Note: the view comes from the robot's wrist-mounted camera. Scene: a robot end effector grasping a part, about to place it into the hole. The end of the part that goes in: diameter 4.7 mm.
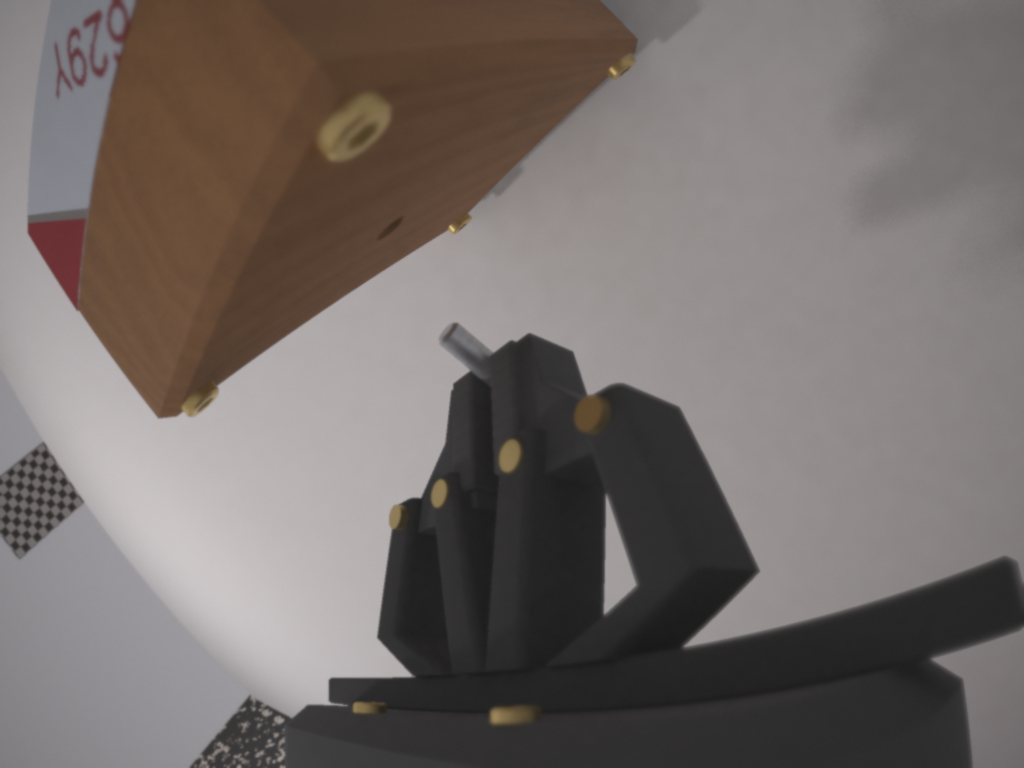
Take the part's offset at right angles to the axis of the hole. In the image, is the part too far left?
Yes
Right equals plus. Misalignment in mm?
-4.3 mm
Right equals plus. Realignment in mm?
4.3 mm
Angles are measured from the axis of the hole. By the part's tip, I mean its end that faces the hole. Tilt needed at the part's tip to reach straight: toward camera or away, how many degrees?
Away, 13°
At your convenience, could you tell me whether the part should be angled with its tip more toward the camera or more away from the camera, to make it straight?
Away
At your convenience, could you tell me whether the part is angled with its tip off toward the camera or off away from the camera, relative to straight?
Toward
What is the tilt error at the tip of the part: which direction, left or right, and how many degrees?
Left, 8°
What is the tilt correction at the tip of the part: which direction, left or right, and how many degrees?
Right, 8°
